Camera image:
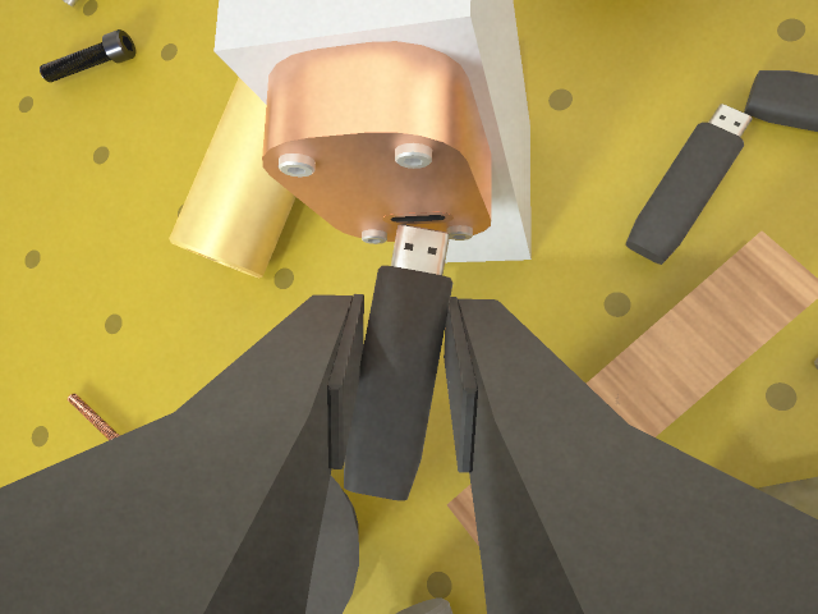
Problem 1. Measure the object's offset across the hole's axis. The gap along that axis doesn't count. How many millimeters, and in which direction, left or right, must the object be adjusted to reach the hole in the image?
1 mm, left

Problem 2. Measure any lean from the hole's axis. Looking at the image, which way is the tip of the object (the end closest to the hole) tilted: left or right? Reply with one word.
right

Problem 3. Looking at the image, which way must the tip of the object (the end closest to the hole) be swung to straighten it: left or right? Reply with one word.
left

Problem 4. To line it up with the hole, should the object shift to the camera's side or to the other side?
the camera's side

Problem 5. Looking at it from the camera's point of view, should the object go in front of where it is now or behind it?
front

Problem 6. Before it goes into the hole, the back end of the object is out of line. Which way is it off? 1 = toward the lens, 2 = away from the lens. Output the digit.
2

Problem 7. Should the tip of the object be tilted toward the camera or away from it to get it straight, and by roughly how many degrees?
Away from the camera, 7°

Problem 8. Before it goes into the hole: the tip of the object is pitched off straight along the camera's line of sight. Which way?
Toward the lens
